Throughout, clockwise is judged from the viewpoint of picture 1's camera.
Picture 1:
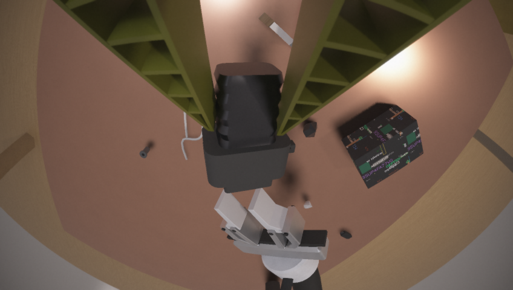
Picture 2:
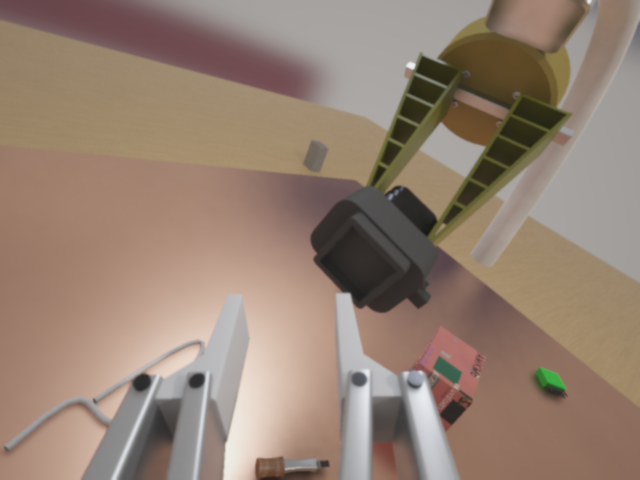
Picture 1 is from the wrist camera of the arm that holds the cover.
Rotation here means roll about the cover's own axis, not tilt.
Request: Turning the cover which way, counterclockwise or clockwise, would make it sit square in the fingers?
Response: clockwise
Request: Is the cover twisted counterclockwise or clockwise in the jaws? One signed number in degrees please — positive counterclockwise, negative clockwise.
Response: +17
